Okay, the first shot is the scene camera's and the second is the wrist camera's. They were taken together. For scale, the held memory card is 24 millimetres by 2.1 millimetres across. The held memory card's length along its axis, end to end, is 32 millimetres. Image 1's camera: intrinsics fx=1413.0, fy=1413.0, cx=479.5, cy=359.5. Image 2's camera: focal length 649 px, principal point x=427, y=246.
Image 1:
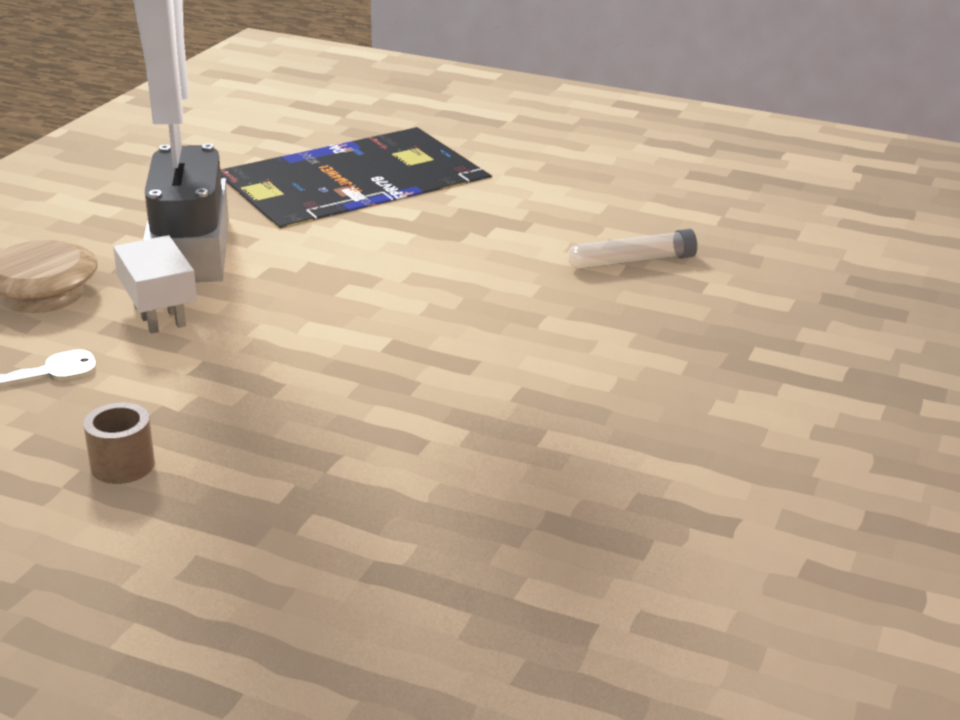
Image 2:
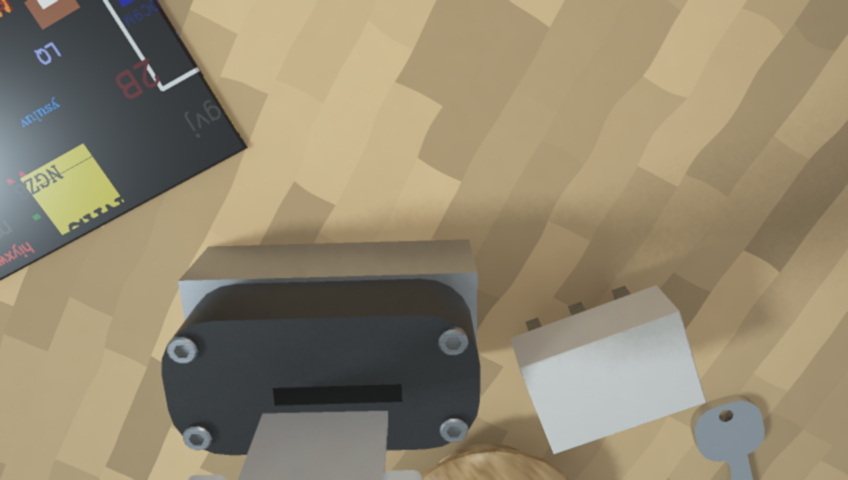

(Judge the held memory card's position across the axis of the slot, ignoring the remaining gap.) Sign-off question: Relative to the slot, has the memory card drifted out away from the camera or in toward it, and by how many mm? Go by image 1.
Out away from the camera, 1.5 mm

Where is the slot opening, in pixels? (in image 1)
x=178, y=174

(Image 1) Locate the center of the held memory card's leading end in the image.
x=177, y=158

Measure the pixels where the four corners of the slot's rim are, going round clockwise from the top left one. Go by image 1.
x=176, y=163, x=185, y=162, x=181, y=185, x=171, y=185

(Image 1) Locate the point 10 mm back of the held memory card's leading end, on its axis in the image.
x=175, y=137

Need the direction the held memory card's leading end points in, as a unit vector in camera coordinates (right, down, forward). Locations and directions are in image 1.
[-0.02, 0.86, 0.52]

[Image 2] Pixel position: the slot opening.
x=337, y=394

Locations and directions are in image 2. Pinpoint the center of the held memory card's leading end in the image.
x=325, y=416

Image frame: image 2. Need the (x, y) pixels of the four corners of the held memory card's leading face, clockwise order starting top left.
x=262, y=412, x=387, y=410, x=388, y=419, x=263, y=422

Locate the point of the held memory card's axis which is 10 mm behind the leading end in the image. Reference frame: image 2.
x=318, y=449

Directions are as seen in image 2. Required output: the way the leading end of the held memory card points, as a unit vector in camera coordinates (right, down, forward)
[-0.02, -0.34, 0.94]

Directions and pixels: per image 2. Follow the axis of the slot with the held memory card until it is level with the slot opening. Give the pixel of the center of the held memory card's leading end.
x=330, y=394

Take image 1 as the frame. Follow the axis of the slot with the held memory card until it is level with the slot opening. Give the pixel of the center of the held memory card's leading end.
x=178, y=172
